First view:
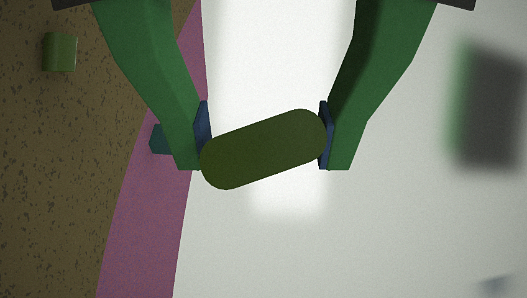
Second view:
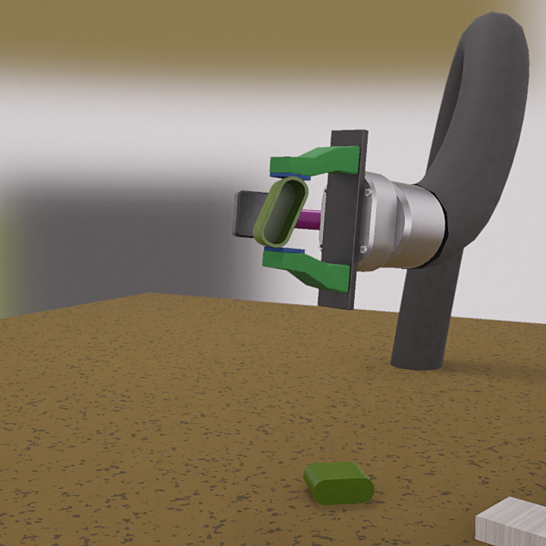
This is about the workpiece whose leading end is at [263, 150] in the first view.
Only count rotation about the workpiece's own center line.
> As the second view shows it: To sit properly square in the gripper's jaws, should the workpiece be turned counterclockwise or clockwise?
counterclockwise
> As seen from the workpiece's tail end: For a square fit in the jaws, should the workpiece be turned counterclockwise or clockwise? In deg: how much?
19 degrees clockwise
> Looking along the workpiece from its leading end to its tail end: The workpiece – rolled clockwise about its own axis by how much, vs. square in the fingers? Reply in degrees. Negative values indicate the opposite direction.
19
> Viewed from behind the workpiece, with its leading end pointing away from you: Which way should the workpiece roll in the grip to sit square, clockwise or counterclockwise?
clockwise
